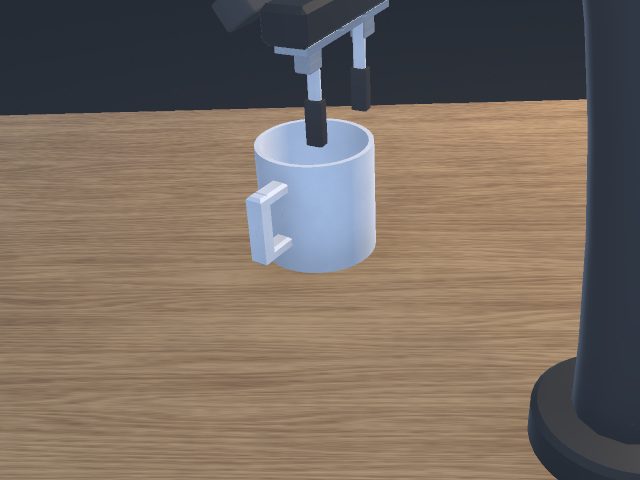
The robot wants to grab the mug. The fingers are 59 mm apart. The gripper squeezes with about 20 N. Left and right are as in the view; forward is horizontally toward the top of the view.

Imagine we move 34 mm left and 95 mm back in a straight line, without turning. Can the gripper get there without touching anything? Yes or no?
No
